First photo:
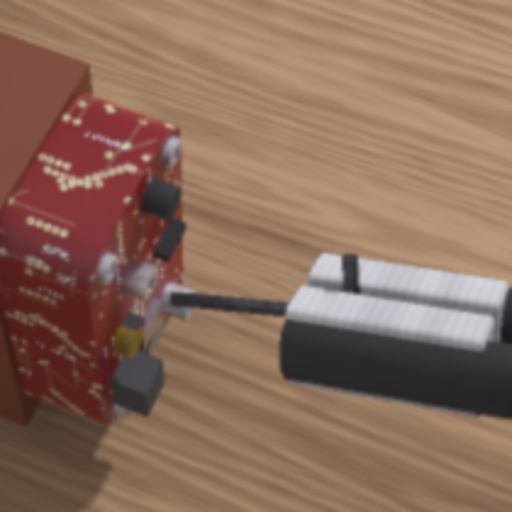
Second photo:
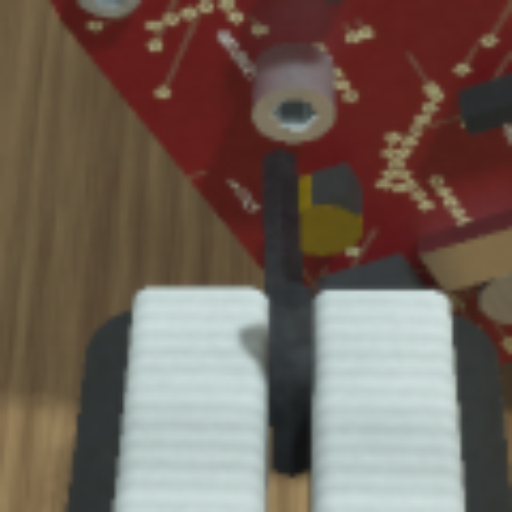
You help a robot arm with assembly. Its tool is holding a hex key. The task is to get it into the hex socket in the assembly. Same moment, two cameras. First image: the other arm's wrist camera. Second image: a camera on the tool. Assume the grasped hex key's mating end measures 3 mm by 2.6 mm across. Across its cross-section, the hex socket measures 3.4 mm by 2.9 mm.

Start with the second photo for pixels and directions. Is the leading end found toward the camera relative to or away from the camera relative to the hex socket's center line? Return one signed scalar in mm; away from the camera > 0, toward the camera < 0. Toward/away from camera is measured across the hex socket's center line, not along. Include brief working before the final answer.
The second photo: leading end at [278, 164], hex socket at [293, 115]
The first photo: leading end at [171, 298], hex socket at [151, 284]
Let g be the gap along the axis, d the offset away from the second photo's camera, and s the offset to the right in the second photo
s ≈ -1.1 mm
In the second photo it looks 3.7 mm out along the axis: 0.75 g + 0.67 d = 3.7
In the first photo it looks 1.1 mm across the axis (down is positive): 0.8 d - 0.61 s = 1.1
Solving: g = 4.5 mm, d = 0.5 mm
Answer: 0.5

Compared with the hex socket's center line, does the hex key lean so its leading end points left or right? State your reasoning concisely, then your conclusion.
Leading end at [278, 164]
30 mm back along its center line: [290, 414]
If it were straight, that would be at [278, 504]
The difference has a component of 12.0 px right
At about 15.27 px/mm, that's 12.0 / 15.27 = 0.8 mm
Its rear end leans asin(0.8 / 30) = 2° that way, so its leading end points left
Answer: Left

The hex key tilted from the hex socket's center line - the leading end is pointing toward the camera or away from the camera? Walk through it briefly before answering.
If it were straight, the hex key would be seen about 49° from end-on
It's seen about 32° from end-on
Its rear end leans 49 - 32 = 17° toward the camera, so its leading end points away from the camera
Answer: Away
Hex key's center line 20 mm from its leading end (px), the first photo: [280, 309]
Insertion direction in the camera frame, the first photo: [-0.93, -0.35, 0.15]
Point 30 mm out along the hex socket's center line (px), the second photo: [295, 444]
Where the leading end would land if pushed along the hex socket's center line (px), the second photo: [278, 119]
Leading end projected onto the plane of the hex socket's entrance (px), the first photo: [148, 289]
